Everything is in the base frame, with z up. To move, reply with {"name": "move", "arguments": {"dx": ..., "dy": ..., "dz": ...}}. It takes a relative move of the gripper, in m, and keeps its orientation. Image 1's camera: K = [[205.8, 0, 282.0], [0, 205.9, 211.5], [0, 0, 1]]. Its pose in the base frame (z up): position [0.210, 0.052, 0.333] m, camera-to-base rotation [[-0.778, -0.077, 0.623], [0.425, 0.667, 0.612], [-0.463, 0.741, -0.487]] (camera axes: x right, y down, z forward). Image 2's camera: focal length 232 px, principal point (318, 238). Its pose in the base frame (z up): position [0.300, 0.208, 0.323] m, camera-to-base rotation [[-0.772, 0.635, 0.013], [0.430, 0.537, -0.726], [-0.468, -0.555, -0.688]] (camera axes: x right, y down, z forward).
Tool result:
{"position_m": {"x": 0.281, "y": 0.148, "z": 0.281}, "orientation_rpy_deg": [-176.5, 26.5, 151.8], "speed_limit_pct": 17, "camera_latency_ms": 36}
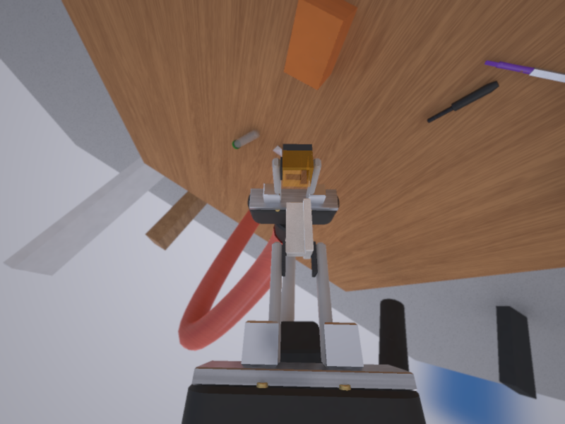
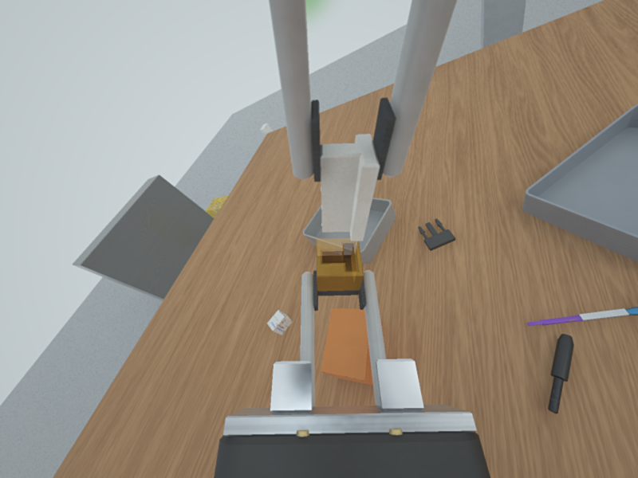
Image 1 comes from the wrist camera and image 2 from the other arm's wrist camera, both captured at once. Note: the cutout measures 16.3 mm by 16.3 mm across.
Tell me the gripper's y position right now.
0.148 m
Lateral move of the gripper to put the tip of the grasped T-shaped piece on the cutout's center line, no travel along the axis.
{"name": "move", "arguments": {"dx": 0.000, "dy": 0.000, "dz": 0.000}}
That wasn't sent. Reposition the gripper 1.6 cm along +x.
{"name": "move", "arguments": {"dx": 0.016, "dy": 0.000, "dz": 0.000}}
